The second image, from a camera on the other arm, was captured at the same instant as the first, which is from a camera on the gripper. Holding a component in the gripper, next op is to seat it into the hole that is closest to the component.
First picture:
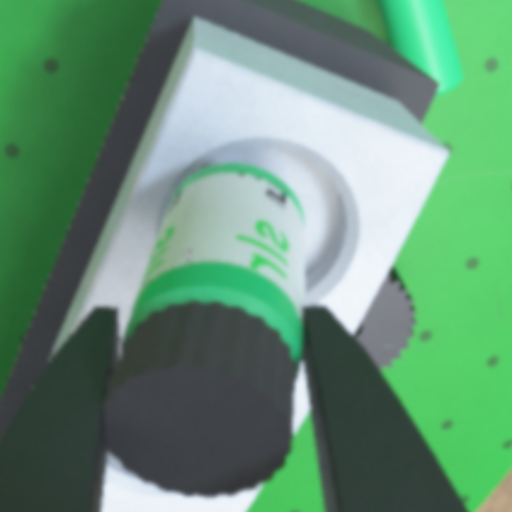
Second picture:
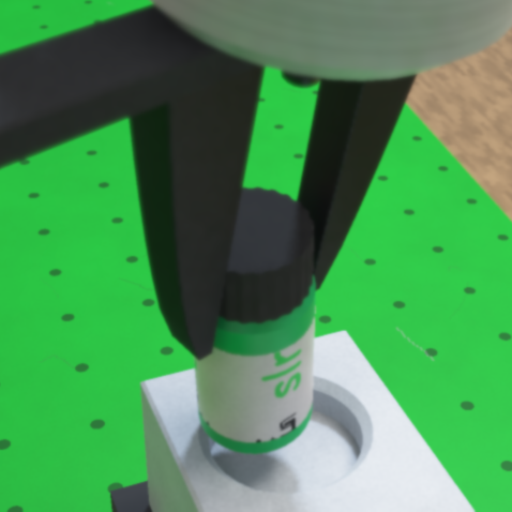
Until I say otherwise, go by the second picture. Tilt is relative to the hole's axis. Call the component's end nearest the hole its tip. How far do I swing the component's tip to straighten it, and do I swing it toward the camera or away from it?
10.3°, toward the camera
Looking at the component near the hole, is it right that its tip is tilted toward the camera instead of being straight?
No
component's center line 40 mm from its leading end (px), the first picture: (206, 380)
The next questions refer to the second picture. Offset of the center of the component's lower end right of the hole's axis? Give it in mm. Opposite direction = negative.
-6.1
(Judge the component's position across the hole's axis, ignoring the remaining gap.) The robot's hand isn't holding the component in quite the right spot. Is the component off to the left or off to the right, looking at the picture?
It's off to the left.
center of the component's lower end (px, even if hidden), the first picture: (236, 219)
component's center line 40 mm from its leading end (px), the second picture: (251, 270)
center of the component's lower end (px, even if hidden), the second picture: (255, 413)
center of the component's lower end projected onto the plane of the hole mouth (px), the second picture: (255, 428)
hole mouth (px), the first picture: (259, 234)
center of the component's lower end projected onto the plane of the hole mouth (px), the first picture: (235, 210)
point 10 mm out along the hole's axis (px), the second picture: (286, 391)
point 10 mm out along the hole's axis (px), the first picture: (263, 260)
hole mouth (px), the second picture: (286, 429)
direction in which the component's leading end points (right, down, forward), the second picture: [-0.04, 0.73, 0.68]
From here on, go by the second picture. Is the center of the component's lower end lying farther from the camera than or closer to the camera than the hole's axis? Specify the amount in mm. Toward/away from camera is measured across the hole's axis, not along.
farther, 0.5 mm
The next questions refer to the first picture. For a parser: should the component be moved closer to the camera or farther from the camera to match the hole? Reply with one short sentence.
It should be moved farther from the camera.
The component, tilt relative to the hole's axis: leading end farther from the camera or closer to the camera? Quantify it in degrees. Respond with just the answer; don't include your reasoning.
closer, 5.7 degrees
